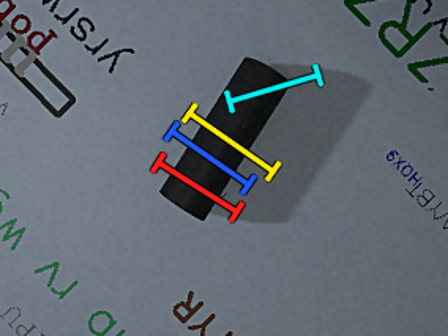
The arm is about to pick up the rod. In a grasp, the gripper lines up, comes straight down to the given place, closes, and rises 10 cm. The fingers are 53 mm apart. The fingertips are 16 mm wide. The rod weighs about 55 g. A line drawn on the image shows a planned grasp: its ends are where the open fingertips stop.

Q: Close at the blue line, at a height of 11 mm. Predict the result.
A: It's held firmly, and lifts cleanly.
